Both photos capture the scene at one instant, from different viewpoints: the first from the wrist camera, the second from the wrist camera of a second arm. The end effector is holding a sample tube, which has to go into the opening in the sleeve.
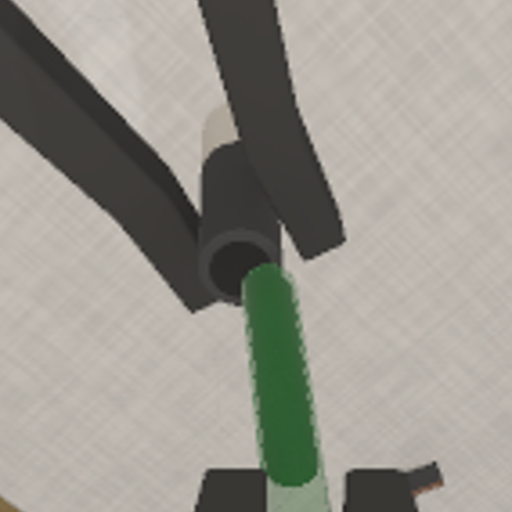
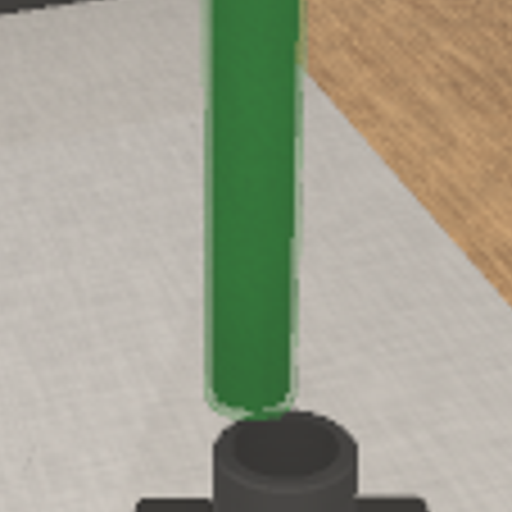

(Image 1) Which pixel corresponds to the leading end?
[268, 285]
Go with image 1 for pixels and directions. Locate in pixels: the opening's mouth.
[240, 269]
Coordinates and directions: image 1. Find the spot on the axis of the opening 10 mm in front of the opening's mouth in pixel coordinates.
[241, 300]
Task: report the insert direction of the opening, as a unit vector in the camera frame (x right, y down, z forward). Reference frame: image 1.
[-0.05, -0.59, 0.80]
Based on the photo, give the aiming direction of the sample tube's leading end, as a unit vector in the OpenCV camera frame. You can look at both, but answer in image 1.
[-0.10, -0.68, 0.73]
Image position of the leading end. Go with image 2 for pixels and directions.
[250, 402]
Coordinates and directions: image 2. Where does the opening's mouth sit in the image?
[285, 447]
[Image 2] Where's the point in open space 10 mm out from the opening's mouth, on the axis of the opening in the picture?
[287, 355]
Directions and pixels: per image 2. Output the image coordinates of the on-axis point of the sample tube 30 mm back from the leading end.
[253, 86]
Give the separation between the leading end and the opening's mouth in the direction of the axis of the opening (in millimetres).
2.9 mm
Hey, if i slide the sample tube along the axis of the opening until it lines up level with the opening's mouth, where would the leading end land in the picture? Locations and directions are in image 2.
[250, 428]
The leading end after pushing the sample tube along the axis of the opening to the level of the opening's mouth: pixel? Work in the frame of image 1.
[268, 276]
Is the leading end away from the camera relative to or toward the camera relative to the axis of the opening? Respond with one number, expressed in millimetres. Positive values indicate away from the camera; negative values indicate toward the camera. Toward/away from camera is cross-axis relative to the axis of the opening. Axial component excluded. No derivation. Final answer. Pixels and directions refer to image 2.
3.1
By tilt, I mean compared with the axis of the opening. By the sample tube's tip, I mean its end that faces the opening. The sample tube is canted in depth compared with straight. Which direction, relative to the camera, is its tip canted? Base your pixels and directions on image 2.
Toward the camera
